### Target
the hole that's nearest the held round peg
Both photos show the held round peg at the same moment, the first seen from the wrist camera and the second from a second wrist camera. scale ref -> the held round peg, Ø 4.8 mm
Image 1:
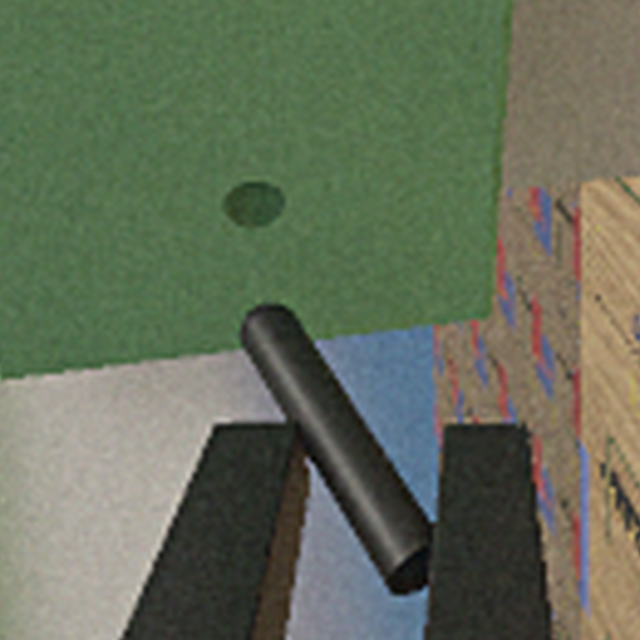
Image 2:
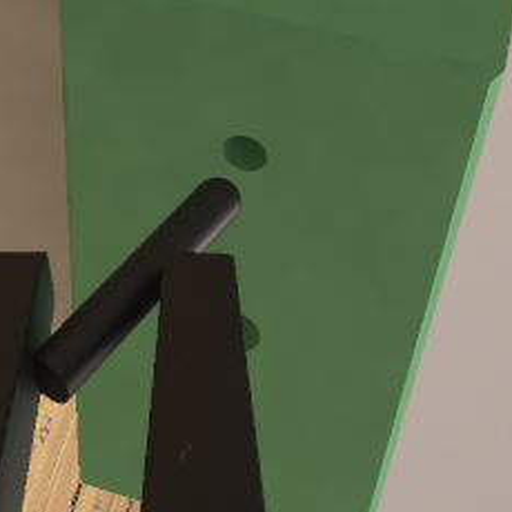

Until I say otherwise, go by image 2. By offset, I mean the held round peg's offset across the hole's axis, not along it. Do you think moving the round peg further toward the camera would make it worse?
Yes

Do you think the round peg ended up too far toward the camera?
Yes

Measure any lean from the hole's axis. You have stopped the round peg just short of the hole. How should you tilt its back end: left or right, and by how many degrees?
Right, 17°

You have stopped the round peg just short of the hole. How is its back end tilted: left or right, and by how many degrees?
Left, 17°
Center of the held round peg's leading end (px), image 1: [258, 314]
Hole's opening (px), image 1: [254, 205]
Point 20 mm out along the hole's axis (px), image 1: [279, 382]
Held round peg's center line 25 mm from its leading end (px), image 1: [403, 545]
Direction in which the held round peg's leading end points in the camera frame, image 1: [-0.52, -0.57, 0.63]
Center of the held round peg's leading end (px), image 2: [230, 187]
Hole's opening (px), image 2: [244, 153]
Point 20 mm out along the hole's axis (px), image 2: [187, 295]
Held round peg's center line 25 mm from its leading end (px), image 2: [65, 362]
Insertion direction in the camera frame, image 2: [0.27, -0.60, 0.75]
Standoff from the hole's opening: 9.0 mm
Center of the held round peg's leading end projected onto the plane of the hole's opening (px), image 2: [254, 129]
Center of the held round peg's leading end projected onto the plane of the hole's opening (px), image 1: [249, 240]
